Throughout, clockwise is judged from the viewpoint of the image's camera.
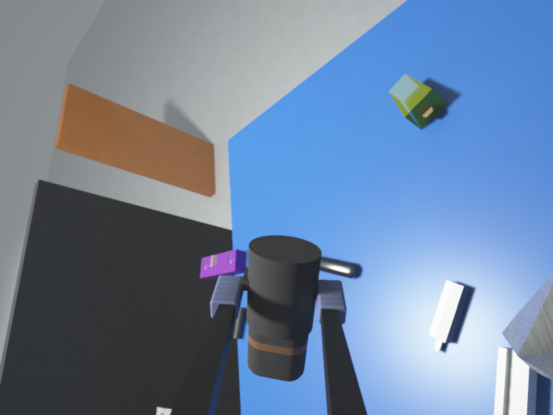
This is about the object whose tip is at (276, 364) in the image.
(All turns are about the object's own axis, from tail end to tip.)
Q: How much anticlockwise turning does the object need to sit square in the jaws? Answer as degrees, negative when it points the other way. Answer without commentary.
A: 8
